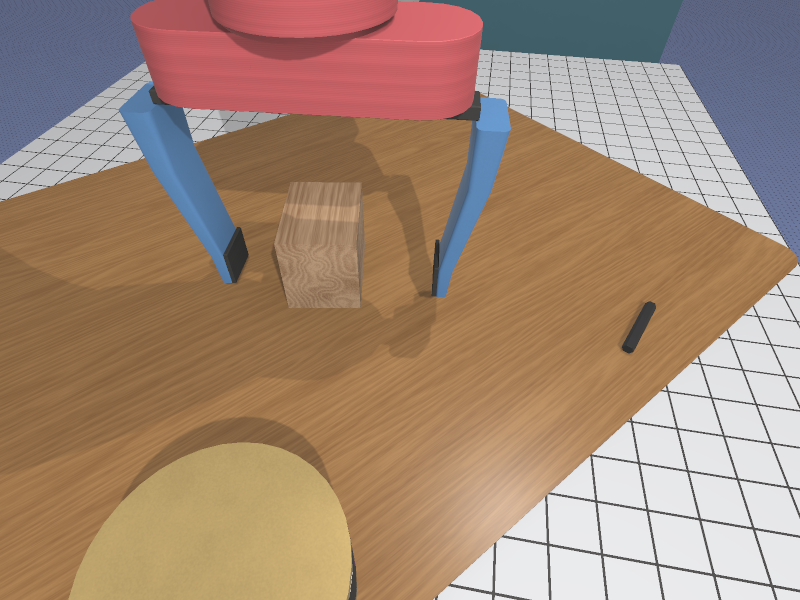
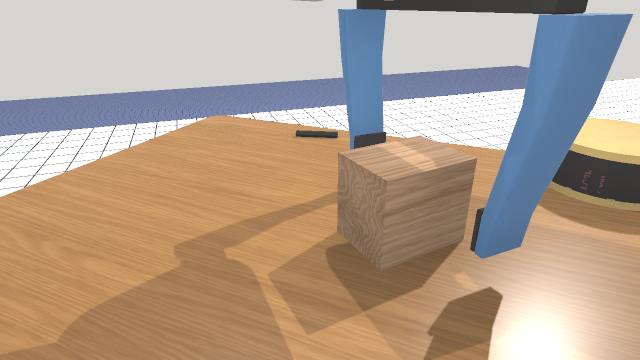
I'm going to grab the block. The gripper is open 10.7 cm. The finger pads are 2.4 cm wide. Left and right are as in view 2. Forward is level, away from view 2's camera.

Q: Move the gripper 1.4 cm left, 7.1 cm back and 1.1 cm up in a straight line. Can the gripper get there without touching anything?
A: No.
